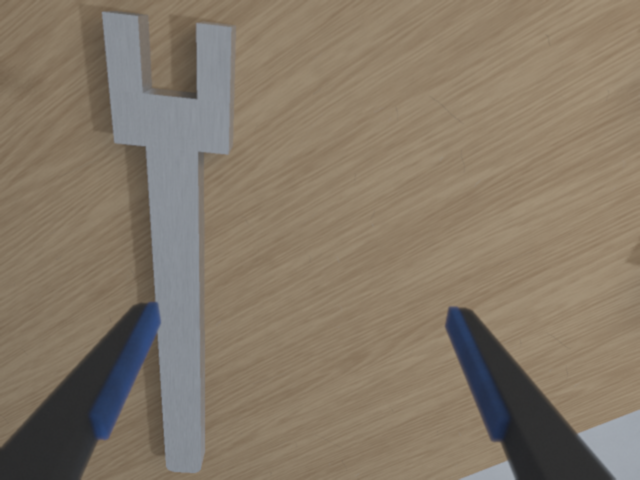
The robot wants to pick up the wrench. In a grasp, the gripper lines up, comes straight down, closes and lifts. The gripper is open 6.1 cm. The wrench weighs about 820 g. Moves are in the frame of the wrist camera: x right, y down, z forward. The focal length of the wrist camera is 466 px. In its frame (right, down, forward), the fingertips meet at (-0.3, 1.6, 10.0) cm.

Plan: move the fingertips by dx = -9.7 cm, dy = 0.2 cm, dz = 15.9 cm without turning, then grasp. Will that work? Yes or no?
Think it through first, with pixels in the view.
Open fingertips: (84, 270) and (195, 272)
Their height above the table: 0.2 cm
Way in: a finger hits the wrench at (191, 288).
Answer: No

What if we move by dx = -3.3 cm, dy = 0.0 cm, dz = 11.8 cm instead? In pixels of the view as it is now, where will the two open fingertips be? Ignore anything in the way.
(177, 272) and (308, 274)

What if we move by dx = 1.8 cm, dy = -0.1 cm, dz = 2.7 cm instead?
(260, 292) and (485, 296)
